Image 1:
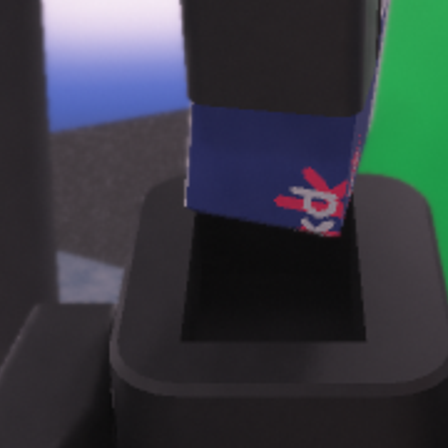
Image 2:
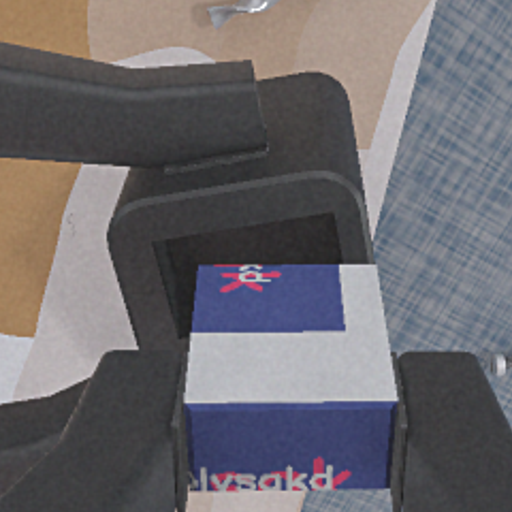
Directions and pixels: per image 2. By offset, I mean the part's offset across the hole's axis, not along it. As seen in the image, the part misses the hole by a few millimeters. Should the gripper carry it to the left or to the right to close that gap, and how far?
To the left, 5 mm

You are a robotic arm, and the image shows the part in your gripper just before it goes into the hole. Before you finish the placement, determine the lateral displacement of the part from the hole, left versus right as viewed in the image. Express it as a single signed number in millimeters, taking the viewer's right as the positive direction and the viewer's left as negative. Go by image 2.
+5 mm

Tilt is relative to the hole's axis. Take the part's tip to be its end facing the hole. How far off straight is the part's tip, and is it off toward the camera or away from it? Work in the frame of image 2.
5°, toward the camera

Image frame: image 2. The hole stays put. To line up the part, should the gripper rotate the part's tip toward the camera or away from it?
Rotate the tip 5° away from the camera.

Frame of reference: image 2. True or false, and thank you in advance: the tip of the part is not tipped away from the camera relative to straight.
True

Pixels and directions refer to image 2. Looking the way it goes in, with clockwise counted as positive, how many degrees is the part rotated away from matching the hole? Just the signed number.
+11
